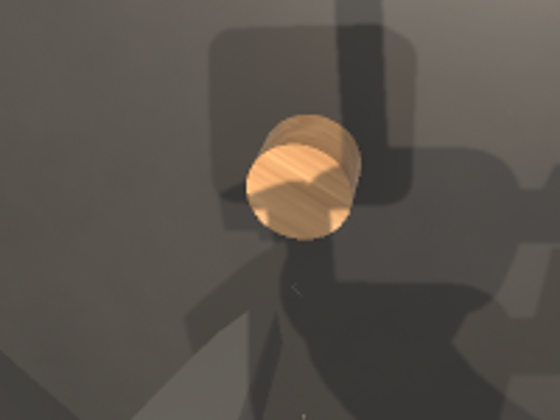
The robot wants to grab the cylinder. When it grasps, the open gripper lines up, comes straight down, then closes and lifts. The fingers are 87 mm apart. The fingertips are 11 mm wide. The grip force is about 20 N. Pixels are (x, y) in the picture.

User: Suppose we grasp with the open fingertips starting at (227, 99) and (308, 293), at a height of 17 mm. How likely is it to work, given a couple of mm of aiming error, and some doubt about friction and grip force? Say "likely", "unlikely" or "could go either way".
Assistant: could go either way
